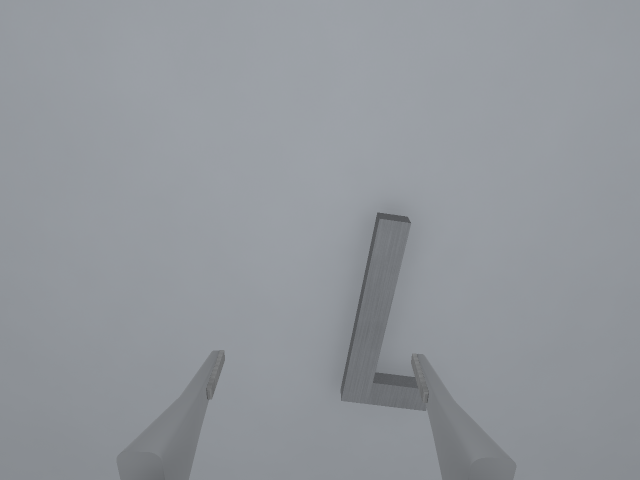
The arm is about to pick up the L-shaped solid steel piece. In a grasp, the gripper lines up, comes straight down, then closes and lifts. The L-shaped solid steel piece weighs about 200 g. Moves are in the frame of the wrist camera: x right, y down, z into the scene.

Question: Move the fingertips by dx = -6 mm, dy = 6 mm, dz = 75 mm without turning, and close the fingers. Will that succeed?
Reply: No.

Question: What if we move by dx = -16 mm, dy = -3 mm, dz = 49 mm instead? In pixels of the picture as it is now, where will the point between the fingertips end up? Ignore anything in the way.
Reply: [286, 324]

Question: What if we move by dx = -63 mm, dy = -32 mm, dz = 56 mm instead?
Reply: [200, 269]

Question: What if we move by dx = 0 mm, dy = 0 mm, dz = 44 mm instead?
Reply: [318, 332]

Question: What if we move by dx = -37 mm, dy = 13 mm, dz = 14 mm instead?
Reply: [234, 377]

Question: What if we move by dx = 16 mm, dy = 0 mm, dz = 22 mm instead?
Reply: [352, 343]
